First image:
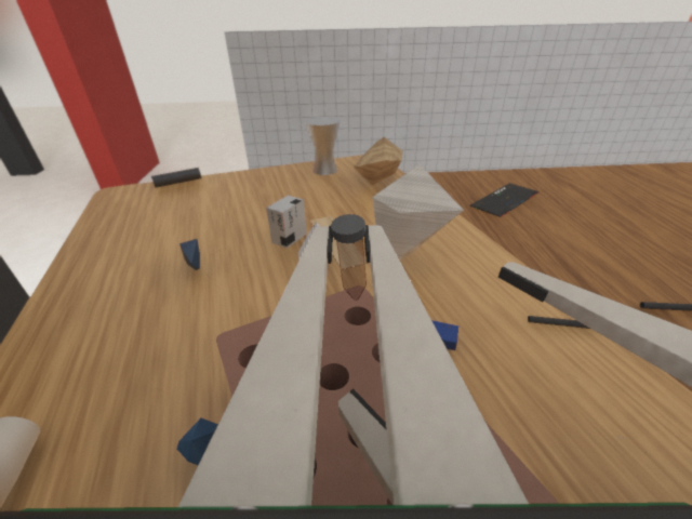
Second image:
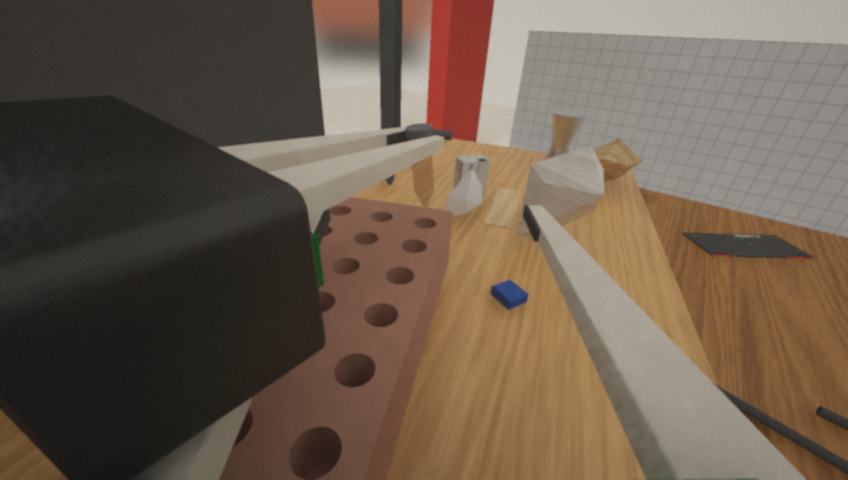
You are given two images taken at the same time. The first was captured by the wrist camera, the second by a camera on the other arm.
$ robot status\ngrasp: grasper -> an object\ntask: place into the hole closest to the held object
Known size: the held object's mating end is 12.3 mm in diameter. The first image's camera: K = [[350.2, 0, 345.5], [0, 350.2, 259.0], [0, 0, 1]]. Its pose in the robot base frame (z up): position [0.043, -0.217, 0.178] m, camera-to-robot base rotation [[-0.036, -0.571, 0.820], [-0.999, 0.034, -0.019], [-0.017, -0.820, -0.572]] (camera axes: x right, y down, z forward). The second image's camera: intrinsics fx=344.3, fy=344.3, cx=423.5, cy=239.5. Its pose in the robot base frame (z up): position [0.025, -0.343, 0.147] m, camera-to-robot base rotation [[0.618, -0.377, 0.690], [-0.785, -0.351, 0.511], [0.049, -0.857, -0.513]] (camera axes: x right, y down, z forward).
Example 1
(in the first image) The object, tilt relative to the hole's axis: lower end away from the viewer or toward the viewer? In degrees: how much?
7 deg away

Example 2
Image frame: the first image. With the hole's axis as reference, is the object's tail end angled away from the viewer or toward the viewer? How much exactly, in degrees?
7 deg toward

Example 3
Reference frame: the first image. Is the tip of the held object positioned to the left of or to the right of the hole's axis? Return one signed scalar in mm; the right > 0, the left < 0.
-1

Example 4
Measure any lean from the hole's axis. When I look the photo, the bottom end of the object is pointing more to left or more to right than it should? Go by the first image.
right
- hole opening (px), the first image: (357, 315)
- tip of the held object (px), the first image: (356, 298)
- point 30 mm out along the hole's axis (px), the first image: (357, 272)
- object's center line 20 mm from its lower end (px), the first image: (353, 271)
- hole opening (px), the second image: (424, 223)
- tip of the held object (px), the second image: (425, 205)
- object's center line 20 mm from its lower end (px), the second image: (423, 176)
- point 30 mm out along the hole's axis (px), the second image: (427, 178)
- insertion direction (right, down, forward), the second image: [-0.05, 0.86, 0.51]
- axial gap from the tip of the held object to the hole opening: 12 mm
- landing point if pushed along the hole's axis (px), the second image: (424, 222)
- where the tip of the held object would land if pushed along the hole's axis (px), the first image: (356, 314)
